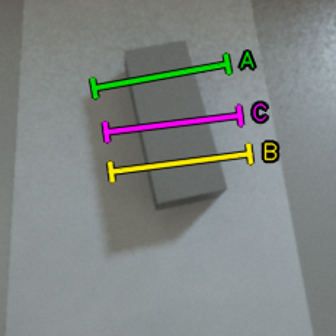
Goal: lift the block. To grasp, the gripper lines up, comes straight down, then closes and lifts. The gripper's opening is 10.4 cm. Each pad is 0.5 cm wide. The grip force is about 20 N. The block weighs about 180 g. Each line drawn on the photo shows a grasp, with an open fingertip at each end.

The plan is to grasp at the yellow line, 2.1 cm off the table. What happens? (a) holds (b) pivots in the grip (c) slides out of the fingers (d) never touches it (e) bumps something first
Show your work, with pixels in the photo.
Open fingertips: (111, 171) and (249, 153)
Way in: clear.
The fingers overlap it by 1.3 cm from their tips.
Width at the pads: 5.0 cm
Once gripped, the pads press on it head-on.
Weight: about 180 g
Center of mass: (170, 122), 3.3 cm horizontally from the middle of where it's gripped
The pads can hold that.
Answer: a
